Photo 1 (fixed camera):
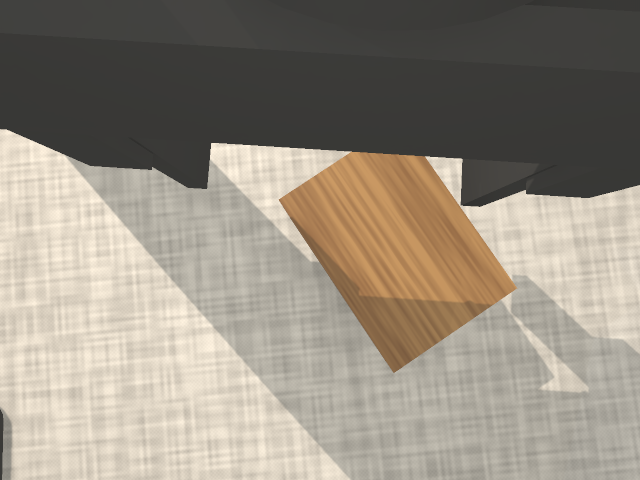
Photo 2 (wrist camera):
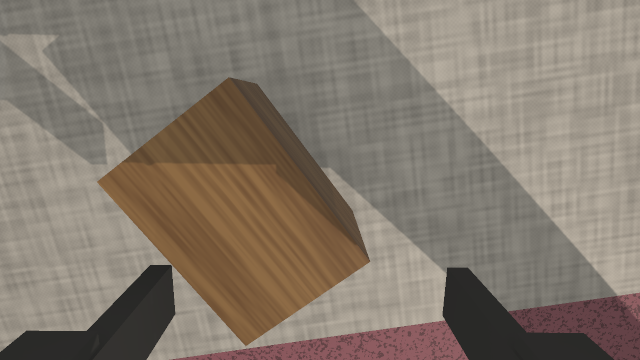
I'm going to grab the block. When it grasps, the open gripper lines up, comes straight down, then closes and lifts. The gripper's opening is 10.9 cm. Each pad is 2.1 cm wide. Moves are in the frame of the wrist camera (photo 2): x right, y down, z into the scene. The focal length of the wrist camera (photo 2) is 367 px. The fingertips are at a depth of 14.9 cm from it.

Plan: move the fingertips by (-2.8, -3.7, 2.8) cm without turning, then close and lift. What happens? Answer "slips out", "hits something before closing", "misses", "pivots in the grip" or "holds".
holds
